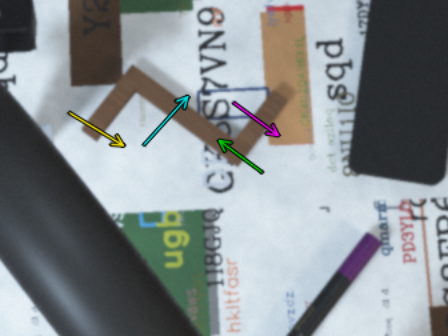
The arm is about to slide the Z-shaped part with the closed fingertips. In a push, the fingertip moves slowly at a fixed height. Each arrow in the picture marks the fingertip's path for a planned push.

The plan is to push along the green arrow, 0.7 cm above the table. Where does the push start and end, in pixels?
From [261, 172] to [219, 140]

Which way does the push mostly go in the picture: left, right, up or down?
left

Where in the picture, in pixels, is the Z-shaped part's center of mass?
[184, 115]

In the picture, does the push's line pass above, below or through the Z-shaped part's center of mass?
Through it

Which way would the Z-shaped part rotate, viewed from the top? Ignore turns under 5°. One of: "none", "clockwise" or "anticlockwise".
none
